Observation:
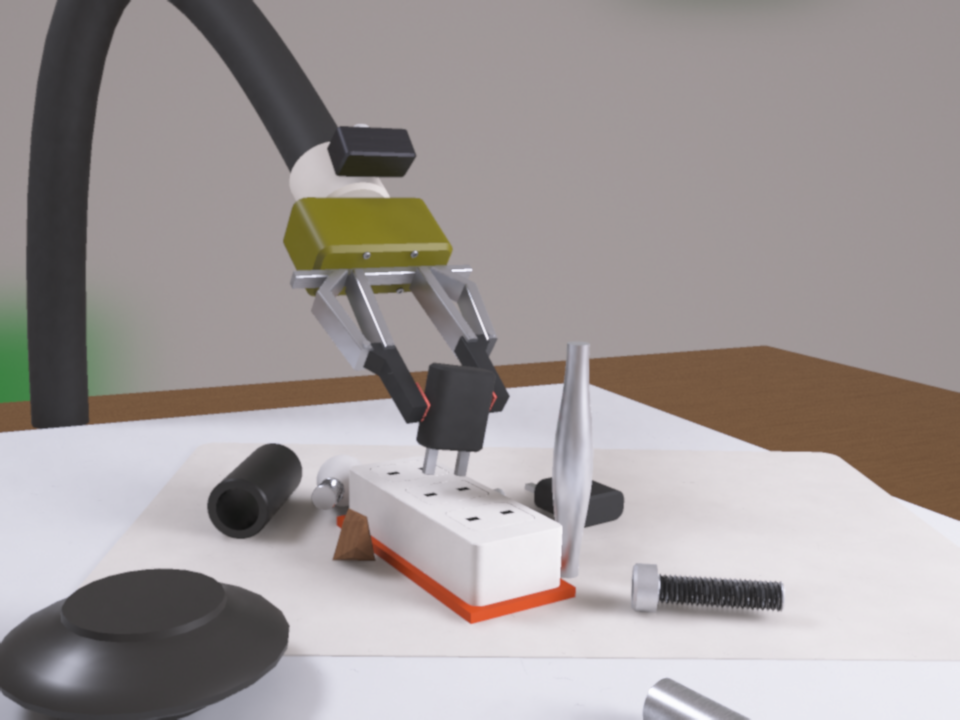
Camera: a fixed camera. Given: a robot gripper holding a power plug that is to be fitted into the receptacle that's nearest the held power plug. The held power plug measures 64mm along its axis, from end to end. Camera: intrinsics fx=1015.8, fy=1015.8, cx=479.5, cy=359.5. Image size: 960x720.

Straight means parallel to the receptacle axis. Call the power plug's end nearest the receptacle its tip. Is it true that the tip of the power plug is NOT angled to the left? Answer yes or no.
no

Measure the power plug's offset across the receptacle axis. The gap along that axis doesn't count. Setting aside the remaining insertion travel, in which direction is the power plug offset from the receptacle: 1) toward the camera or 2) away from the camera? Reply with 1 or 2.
2

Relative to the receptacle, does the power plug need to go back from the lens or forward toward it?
Forward toward the lens, 5 mm.

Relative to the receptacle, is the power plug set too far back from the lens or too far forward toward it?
Too far back from the lens, 5 mm.

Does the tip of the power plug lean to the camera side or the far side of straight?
It leans to the camera side, by 6.0°.

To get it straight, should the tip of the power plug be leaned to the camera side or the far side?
Lean it 6.0° to the far side.

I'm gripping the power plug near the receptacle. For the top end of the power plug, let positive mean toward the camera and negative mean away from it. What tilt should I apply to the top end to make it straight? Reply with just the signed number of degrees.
6.0

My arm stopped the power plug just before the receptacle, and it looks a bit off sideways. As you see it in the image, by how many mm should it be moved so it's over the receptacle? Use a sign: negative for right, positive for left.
-2 mm
